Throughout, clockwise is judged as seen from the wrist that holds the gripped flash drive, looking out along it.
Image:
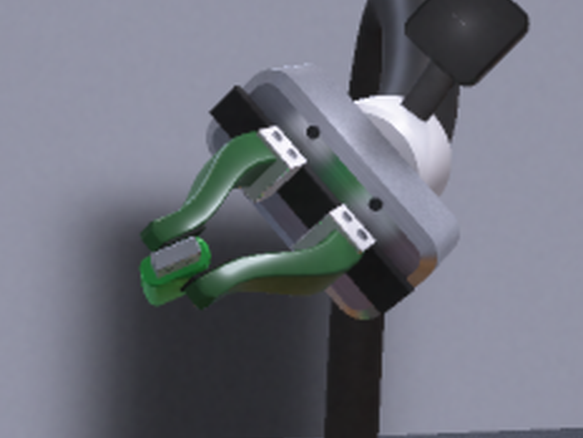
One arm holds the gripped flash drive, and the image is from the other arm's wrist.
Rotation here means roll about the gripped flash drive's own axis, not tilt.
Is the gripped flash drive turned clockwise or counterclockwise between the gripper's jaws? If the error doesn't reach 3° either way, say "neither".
Counterclockwise
